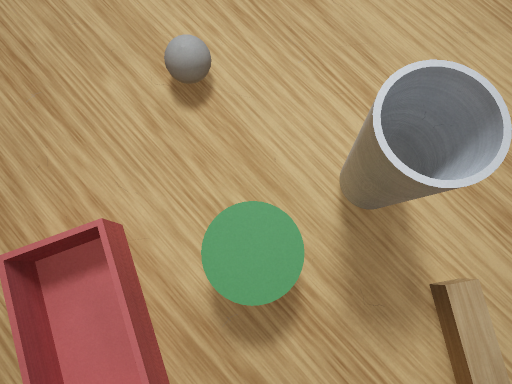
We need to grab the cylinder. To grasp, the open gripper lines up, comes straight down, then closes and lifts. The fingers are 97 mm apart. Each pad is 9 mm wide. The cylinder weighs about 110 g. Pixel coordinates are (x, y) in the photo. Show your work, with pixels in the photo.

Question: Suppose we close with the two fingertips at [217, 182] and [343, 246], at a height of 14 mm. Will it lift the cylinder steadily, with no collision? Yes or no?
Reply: Way in: clear.
The fingers overlap it by 28 mm from their tips.
They meet a corner or a slope.
That's too steep for friction to hold.
Answer: No
